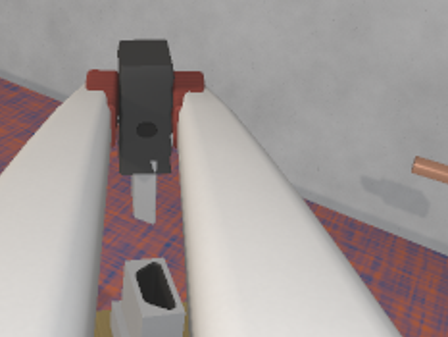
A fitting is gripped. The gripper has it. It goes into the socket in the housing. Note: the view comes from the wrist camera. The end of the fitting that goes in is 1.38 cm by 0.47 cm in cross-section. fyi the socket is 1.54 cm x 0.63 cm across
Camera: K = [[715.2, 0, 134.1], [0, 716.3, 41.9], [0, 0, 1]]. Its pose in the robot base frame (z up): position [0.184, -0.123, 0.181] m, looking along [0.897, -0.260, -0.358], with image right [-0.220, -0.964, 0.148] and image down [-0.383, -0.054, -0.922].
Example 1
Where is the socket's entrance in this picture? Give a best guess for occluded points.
[153, 285]
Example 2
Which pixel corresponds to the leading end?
[143, 205]
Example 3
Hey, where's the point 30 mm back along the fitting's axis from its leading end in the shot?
[144, 88]
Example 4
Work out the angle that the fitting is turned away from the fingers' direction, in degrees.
90 degrees
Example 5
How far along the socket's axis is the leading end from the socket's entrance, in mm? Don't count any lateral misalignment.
21 mm
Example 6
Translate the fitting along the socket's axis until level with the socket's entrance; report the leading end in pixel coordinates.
[136, 279]
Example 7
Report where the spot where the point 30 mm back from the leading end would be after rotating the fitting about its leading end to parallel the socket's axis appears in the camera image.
[154, 87]
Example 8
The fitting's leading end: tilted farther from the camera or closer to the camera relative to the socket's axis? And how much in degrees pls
farther, 2 degrees
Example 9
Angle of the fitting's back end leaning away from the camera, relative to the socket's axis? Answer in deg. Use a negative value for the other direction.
-2
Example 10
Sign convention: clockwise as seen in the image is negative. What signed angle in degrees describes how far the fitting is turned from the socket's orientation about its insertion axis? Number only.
-9
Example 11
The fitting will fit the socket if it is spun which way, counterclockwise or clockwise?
counterclockwise
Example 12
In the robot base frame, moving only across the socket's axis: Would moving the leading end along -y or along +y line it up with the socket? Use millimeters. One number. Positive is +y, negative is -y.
-4
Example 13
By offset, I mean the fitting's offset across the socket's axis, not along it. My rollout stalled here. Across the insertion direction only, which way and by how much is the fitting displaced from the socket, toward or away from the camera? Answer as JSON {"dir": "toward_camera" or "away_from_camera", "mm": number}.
{"dir": "away_from_camera", "mm": 2}
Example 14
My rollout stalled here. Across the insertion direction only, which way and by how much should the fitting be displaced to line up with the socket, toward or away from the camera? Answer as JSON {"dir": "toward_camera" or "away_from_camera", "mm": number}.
{"dir": "toward_camera", "mm": 2}
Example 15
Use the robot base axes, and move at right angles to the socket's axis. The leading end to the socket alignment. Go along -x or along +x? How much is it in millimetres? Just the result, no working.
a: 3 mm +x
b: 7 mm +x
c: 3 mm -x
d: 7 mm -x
c
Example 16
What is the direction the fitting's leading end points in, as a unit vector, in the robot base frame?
[0.01, -0.15, -0.99]
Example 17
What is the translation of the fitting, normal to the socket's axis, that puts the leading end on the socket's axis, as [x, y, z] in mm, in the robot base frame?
[-2.7, -3.6, 0.3]
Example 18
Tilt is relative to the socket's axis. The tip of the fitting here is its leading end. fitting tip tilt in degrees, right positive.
4
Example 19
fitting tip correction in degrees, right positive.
-4
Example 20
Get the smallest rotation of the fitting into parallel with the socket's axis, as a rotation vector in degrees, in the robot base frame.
[4, 1, 0]
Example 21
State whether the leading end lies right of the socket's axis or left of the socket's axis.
left
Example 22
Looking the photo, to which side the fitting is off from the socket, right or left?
Left
